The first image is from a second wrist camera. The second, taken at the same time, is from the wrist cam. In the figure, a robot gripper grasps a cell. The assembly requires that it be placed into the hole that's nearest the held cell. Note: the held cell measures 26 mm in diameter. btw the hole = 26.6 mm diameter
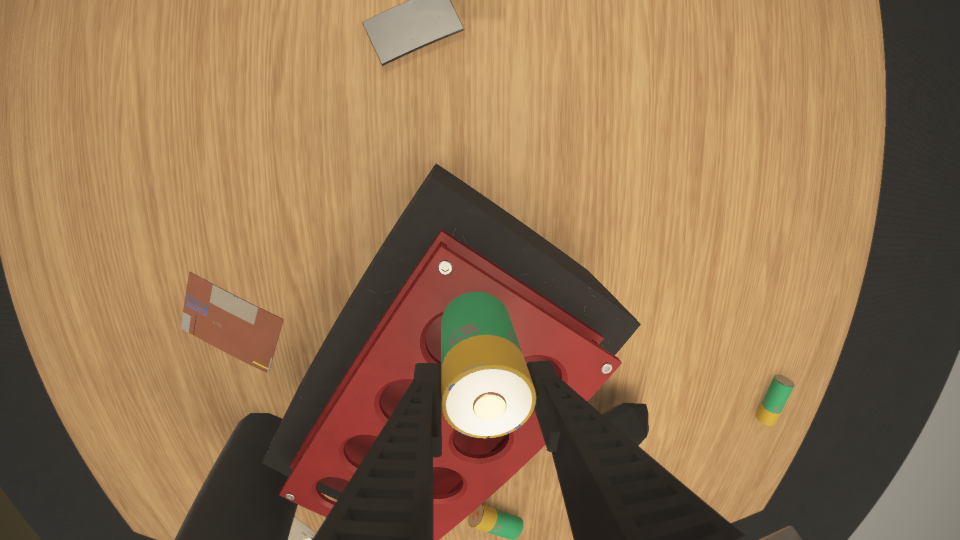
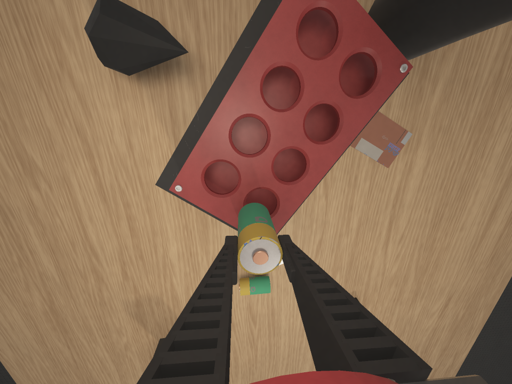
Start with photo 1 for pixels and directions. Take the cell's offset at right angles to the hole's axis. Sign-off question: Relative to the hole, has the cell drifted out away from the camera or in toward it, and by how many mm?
In toward the camera, 9 mm
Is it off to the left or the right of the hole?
right
